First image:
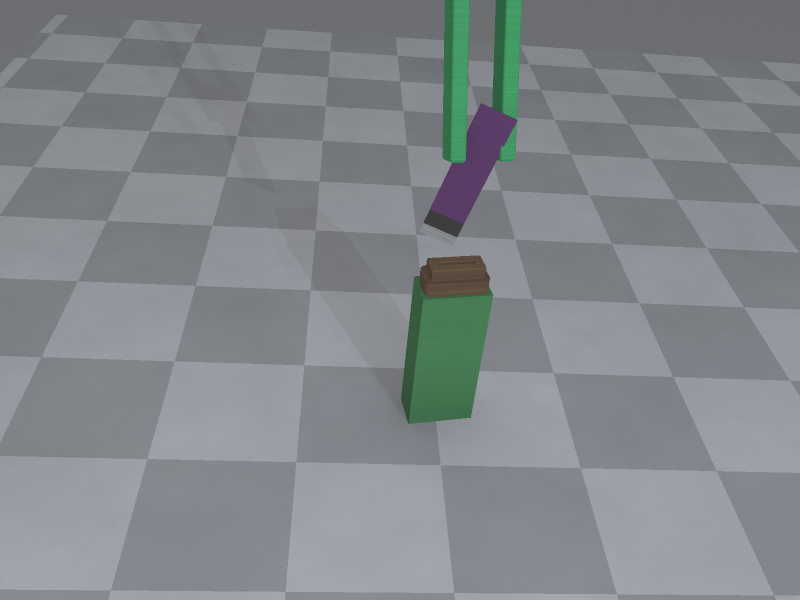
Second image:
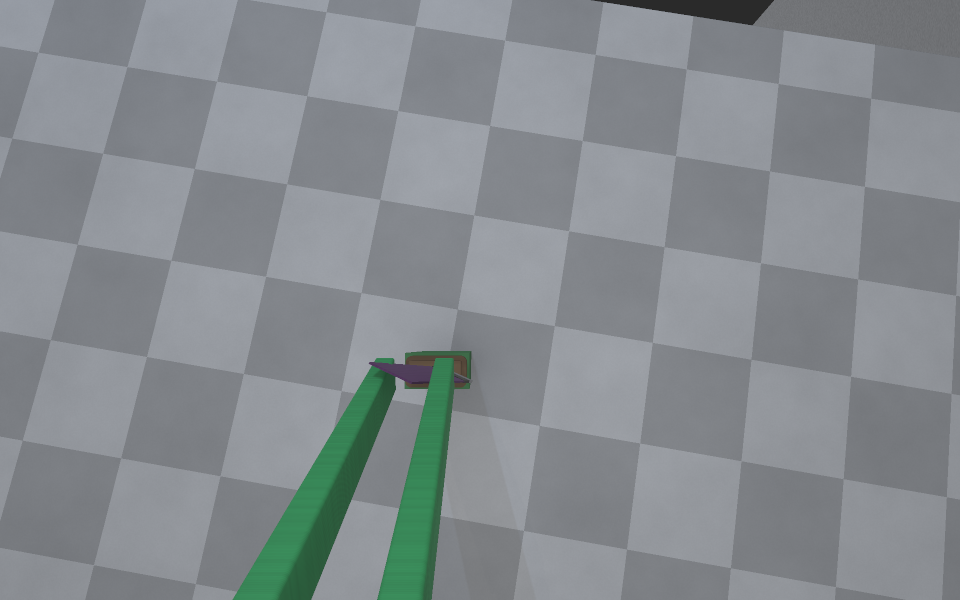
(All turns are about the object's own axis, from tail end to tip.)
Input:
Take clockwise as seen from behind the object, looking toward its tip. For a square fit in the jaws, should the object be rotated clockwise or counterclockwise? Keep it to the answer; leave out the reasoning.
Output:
Counterclockwise

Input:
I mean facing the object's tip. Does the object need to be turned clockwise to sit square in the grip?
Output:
Yes

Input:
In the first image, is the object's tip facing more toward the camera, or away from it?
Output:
Away
